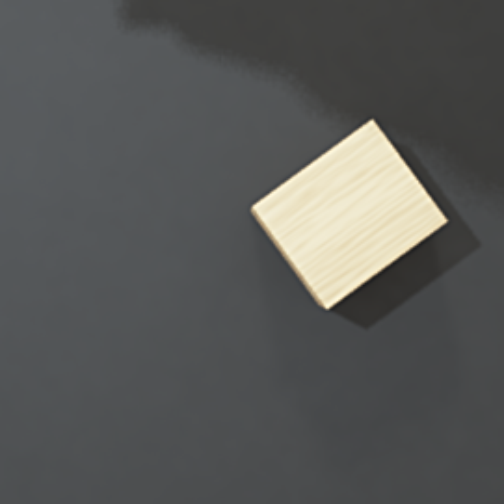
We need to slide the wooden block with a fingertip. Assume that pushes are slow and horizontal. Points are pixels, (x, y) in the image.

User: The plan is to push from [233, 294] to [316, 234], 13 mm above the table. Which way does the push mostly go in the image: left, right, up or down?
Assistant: right

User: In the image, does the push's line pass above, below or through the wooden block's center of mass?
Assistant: Through it

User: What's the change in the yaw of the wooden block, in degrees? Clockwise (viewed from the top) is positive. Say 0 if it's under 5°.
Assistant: 0
